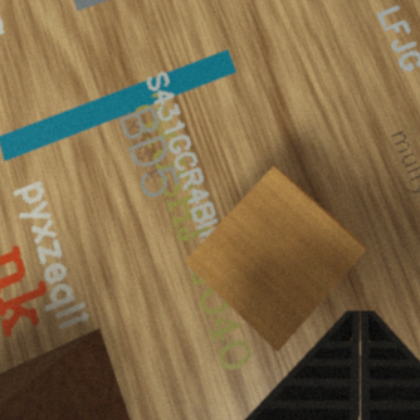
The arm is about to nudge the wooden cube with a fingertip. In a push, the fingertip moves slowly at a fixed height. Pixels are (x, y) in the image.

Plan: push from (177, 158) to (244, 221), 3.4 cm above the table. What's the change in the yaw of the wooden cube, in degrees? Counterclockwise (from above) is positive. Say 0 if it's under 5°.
0
